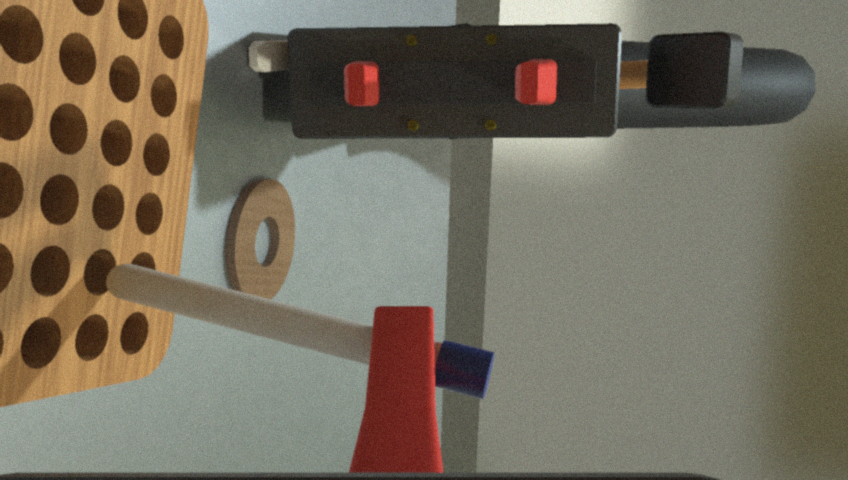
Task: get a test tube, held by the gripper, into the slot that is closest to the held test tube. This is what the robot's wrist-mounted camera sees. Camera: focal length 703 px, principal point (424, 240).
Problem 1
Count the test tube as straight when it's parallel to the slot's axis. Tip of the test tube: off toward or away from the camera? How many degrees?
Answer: Toward, 4.6°

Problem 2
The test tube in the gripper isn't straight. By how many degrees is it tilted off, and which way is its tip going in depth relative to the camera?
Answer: 4.6°, tip toward the camera

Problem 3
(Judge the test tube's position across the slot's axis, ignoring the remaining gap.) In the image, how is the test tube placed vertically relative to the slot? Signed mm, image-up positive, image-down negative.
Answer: -0.9 mm

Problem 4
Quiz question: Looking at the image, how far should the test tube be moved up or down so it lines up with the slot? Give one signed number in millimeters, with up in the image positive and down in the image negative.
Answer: +0.9 mm

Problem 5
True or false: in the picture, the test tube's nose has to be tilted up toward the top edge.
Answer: False

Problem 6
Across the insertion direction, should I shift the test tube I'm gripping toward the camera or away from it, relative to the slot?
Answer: I should shift it toward the camera.

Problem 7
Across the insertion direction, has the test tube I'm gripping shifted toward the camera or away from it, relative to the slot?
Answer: It has shifted away from the camera.
